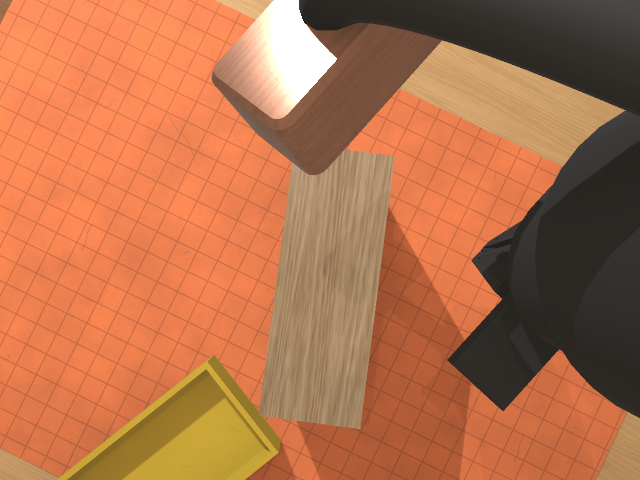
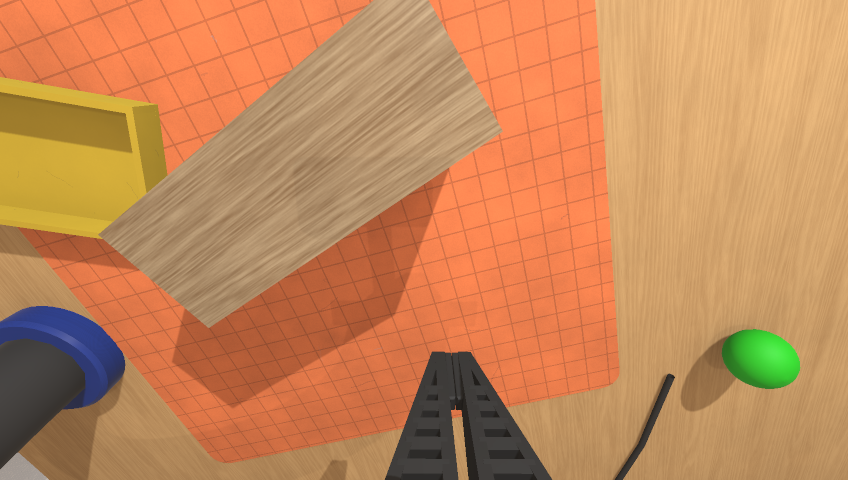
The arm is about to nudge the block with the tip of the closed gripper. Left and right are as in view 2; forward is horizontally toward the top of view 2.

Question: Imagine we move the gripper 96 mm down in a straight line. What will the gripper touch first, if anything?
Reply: Nothing
